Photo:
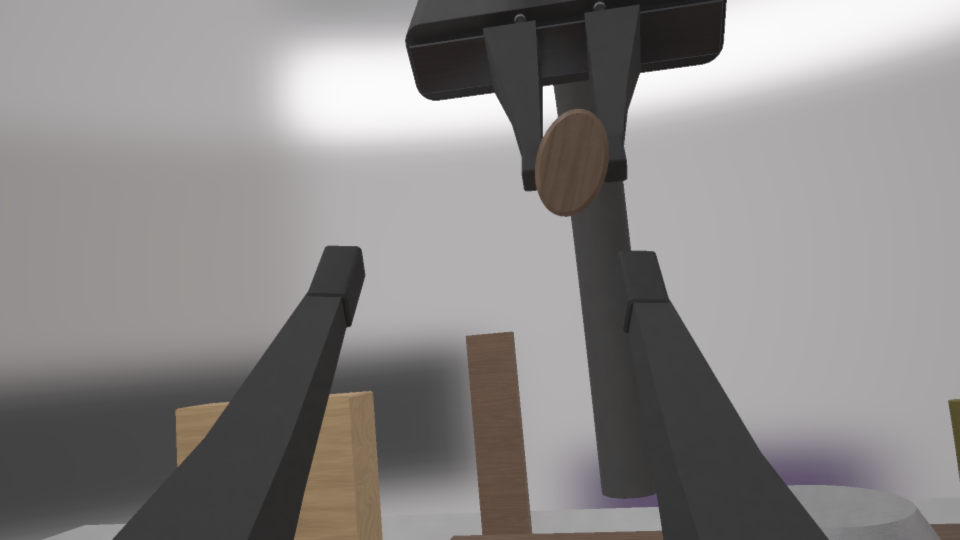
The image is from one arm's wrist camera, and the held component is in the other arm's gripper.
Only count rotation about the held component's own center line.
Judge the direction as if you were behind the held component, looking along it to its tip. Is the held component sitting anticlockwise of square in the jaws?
yes

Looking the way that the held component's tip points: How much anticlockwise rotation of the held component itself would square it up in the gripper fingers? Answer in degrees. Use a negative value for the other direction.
-17

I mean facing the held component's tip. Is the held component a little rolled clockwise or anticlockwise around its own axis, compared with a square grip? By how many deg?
clockwise, 17°

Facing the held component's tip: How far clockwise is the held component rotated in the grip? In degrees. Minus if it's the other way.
+17

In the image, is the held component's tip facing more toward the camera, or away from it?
toward
